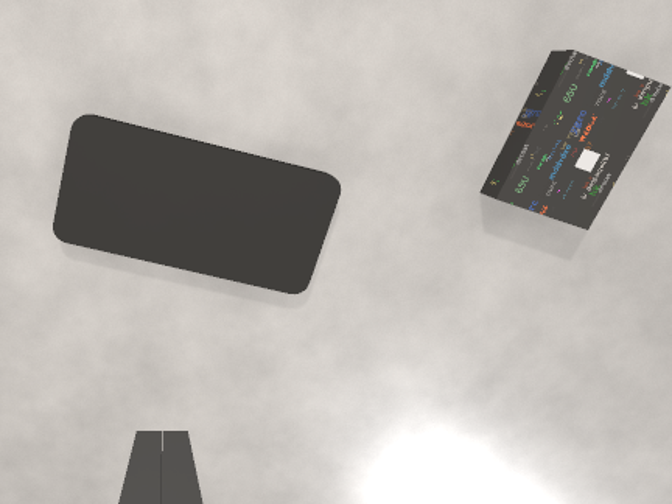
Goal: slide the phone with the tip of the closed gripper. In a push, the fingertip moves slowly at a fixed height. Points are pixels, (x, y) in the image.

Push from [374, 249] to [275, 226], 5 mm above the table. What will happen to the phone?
It slides along with almost no turn.
